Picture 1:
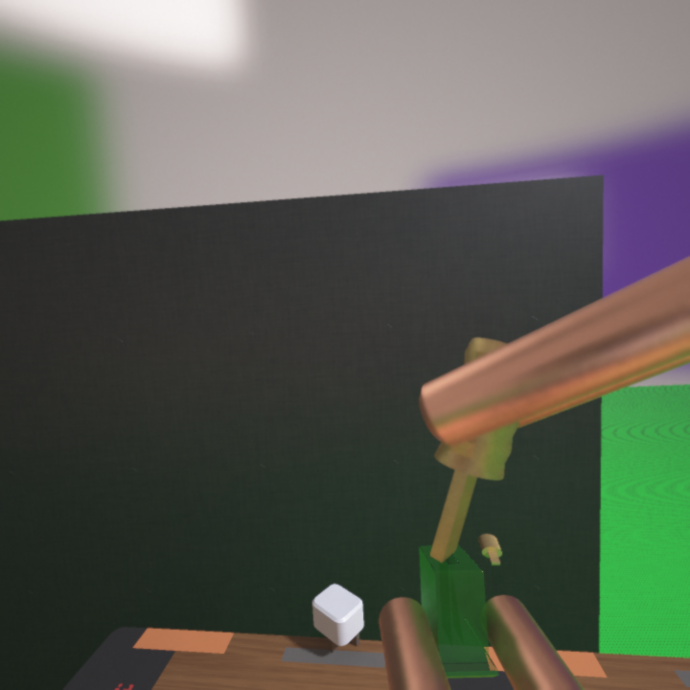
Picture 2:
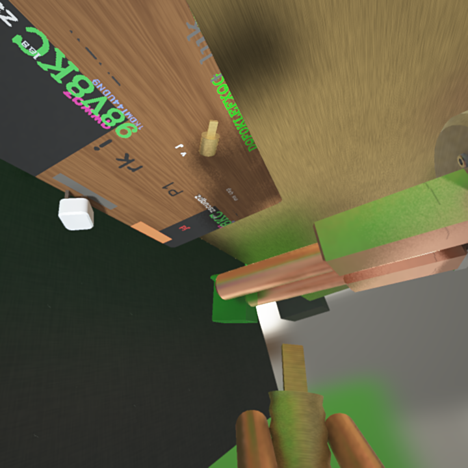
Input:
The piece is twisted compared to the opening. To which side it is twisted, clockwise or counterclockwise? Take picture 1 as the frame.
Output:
Clockwise
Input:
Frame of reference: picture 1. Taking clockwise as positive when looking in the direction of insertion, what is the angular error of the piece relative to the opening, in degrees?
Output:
34°
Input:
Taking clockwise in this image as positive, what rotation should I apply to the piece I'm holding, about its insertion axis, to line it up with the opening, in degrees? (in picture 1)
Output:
-34°
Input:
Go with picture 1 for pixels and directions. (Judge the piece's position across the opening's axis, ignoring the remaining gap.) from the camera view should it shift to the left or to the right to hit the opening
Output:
to the right
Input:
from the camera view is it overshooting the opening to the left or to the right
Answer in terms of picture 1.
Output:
to the left
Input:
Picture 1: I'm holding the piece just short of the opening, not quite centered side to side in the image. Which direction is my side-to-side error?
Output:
Leftward.
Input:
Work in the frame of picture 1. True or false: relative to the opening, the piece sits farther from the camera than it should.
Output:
False
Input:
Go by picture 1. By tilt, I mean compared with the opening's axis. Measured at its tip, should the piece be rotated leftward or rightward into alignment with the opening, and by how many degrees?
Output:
Rightward, 19°
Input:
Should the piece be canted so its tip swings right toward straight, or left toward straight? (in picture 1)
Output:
Right
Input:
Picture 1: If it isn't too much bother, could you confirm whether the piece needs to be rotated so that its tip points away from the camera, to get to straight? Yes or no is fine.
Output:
No
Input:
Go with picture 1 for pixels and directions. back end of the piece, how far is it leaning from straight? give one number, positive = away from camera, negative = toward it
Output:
-3°
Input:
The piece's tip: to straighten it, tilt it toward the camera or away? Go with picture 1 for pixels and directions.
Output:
Toward, by 3°.
